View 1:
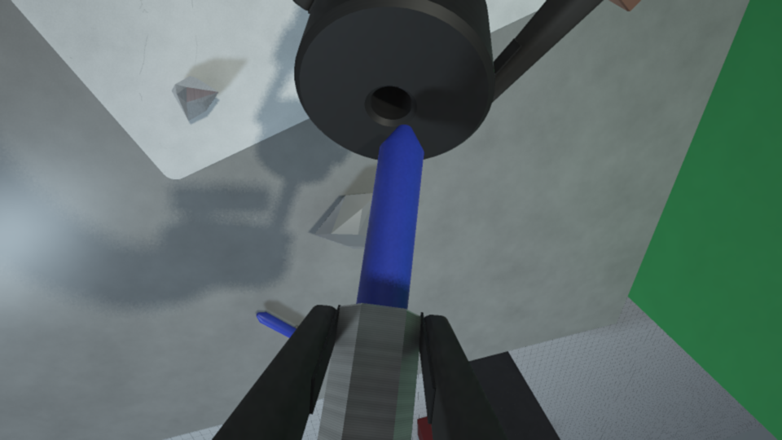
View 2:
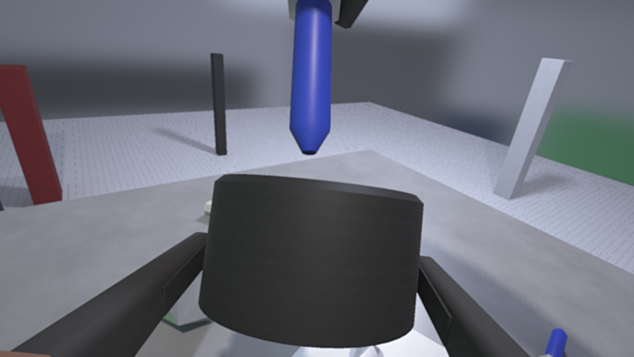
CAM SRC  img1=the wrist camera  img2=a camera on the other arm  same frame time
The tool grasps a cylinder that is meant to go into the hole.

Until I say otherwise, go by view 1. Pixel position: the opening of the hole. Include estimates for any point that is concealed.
[390, 107]

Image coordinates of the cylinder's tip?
[404, 129]

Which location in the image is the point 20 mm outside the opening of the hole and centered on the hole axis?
[385, 152]

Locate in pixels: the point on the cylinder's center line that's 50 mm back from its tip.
[384, 287]

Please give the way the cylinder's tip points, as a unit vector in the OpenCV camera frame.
[0.11, -0.93, 0.35]

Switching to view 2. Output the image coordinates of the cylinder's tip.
[309, 152]

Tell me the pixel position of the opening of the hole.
[316, 187]

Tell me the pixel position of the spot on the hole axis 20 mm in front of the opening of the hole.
[323, 128]

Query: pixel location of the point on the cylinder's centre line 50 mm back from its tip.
[313, 22]

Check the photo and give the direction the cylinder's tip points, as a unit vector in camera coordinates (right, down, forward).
[-0.02, 0.96, -0.27]

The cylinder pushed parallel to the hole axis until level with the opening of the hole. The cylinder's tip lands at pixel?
[305, 185]

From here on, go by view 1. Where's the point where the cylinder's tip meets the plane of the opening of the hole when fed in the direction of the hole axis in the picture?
[406, 105]

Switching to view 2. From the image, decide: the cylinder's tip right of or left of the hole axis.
Left

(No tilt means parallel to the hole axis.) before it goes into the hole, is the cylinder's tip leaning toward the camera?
yes

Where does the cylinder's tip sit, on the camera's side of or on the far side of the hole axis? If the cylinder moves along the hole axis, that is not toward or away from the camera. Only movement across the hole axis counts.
Camera's side

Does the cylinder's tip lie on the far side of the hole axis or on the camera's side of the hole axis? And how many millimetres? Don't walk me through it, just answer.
Camera's side, 4 mm

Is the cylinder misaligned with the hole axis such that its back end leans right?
No

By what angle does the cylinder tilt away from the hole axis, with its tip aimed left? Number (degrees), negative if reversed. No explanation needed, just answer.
-4
